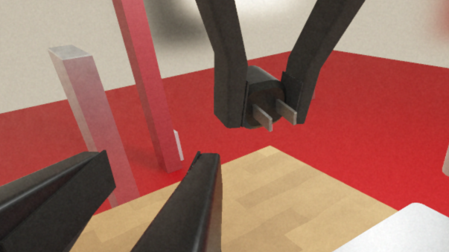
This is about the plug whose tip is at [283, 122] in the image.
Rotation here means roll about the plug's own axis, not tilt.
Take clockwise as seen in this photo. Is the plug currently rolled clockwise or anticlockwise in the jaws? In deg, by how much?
anticlockwise, 11.1 degrees

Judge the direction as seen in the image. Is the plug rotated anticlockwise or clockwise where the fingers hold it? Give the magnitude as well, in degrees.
anticlockwise, 11.1 degrees

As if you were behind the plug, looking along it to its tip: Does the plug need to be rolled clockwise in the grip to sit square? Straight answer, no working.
no
